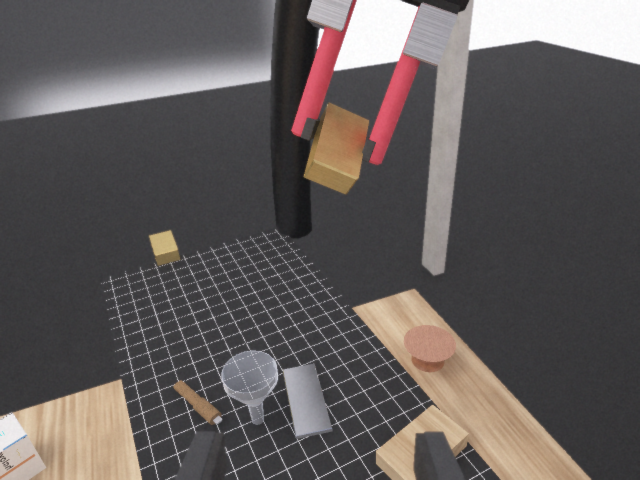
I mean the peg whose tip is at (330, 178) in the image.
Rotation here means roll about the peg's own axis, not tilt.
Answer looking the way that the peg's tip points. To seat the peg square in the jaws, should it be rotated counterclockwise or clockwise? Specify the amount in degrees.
clockwise, 11.6°
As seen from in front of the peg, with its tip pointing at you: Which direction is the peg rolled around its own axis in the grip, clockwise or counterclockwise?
clockwise
